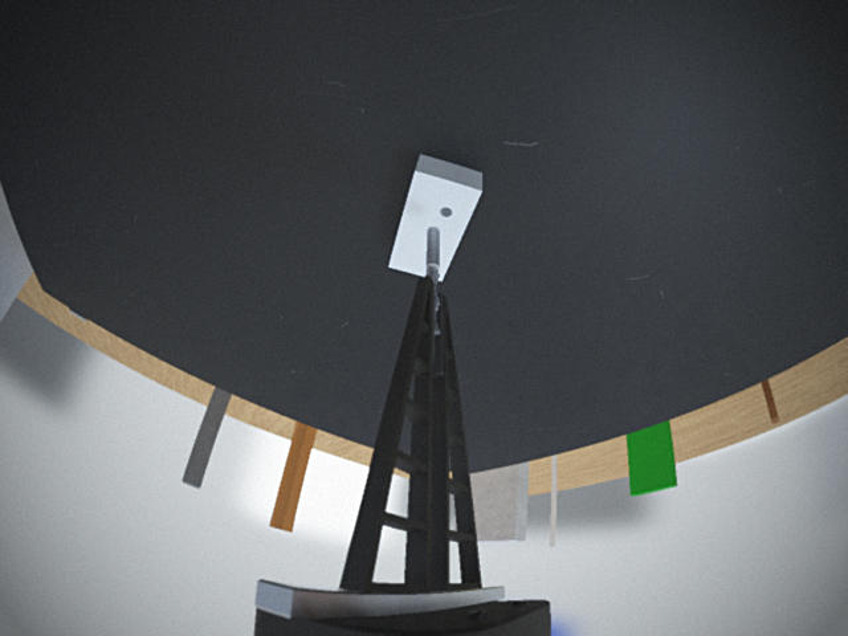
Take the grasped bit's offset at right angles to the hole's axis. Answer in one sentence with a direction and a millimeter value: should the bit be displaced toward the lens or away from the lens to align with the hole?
It should be displaced 3.4 mm toward the lens.
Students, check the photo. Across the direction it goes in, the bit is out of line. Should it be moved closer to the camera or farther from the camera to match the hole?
Closer
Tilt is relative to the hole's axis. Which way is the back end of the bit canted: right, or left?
It's canted right.
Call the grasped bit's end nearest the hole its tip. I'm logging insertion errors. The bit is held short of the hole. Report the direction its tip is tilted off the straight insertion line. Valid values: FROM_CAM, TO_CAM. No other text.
FROM_CAM
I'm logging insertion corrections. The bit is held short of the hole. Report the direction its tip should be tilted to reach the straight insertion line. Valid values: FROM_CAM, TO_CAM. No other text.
TO_CAM
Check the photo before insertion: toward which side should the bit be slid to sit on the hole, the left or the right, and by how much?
The right, 5.1 mm
